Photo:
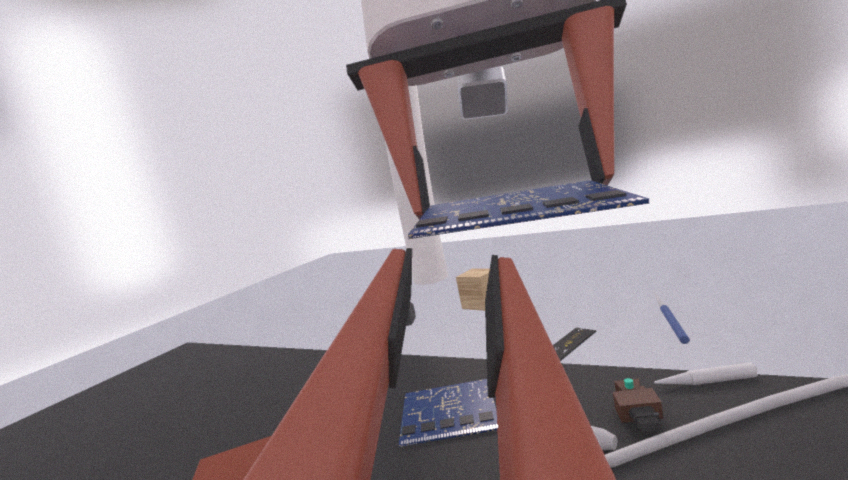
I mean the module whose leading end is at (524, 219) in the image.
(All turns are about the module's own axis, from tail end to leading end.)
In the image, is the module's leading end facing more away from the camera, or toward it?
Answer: toward
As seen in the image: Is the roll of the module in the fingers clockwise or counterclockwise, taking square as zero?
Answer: clockwise
